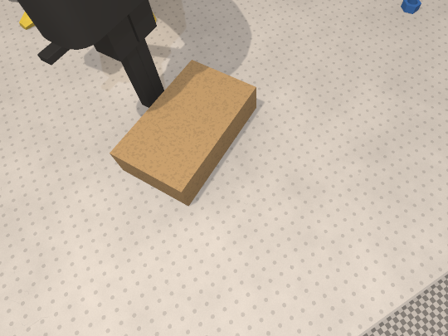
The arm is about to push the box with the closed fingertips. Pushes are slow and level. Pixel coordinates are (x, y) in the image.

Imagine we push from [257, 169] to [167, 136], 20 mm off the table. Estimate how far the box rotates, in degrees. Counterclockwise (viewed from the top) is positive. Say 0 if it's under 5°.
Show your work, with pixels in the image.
In the image, it goes mostly left.
The center of mass is at [190, 128].
The push's line passes below the center of mass.
Pushing left, below the center of mass, turns it clockwise.
Answer: -19
